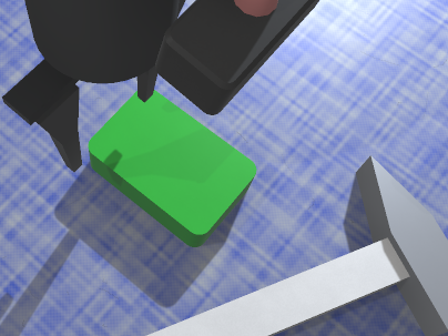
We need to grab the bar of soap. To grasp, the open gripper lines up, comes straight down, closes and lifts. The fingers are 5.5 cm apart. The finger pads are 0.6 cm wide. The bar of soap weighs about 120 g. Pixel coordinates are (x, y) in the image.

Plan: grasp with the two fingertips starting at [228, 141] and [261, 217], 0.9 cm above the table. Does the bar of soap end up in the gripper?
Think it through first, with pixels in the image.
Way in: clear.
The fingers overlap it by 1.8 cm from their tips.
They meet a corner or a slope.
That's too steep for friction to hold.
Answer: No
